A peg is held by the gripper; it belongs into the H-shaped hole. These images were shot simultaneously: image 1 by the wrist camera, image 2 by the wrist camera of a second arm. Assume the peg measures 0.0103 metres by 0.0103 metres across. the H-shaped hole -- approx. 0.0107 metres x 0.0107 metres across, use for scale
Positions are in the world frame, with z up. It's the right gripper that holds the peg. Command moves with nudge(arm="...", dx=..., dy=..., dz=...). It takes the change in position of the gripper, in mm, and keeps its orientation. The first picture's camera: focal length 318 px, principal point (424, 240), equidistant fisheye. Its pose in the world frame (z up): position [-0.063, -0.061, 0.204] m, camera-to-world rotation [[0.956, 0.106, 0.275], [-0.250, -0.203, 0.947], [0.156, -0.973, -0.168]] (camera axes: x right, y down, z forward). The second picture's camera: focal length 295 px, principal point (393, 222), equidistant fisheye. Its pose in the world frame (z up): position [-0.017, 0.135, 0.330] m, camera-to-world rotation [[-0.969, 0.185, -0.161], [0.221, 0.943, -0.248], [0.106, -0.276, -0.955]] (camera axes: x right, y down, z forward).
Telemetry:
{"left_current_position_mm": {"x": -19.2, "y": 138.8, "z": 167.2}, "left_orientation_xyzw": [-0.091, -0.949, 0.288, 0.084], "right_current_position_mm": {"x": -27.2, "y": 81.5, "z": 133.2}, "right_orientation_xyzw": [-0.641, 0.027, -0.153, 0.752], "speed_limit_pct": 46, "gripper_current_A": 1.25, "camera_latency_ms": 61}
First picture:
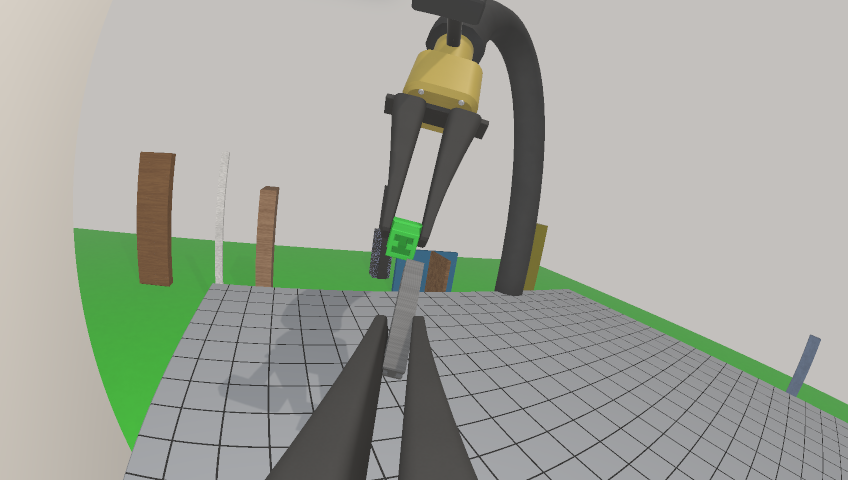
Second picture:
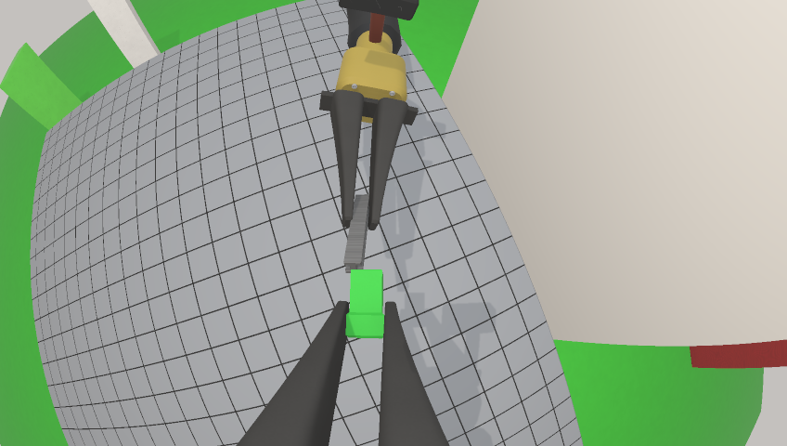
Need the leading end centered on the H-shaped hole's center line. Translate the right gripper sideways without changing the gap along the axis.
nudge(arm="right", dx=-8.3, dy=1.4, dz=10.0)
